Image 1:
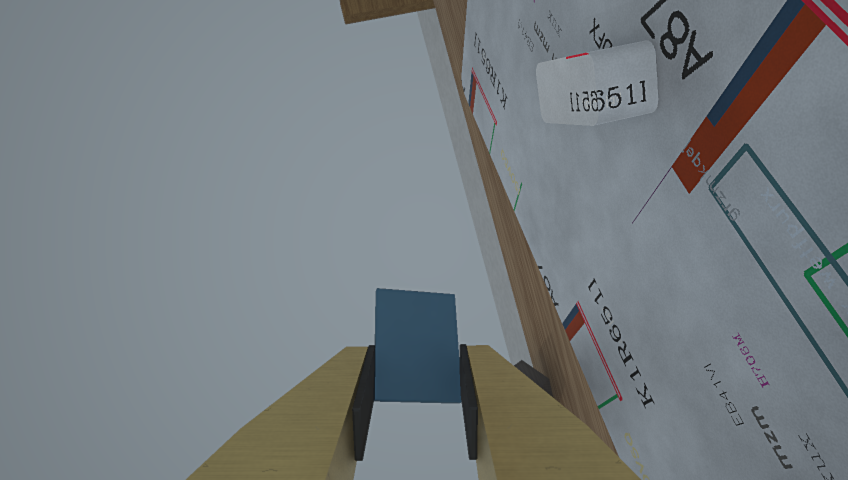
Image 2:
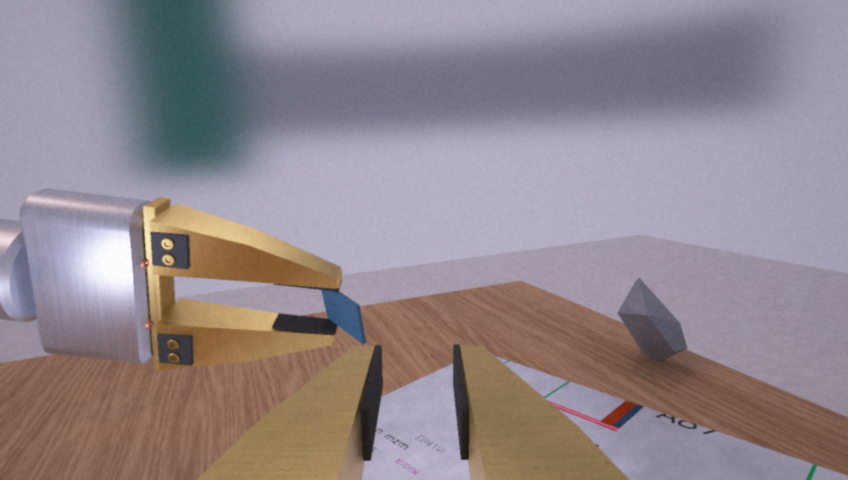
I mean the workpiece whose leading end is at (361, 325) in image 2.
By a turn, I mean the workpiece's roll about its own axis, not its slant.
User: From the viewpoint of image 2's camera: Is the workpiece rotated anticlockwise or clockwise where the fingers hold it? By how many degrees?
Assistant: anticlockwise, 15°

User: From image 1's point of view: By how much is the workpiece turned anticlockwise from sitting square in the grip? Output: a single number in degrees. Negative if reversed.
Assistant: -15

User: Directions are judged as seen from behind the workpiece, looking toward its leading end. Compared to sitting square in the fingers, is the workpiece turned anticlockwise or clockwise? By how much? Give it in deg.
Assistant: clockwise, 15°

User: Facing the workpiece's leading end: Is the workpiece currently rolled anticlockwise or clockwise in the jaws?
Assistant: anticlockwise
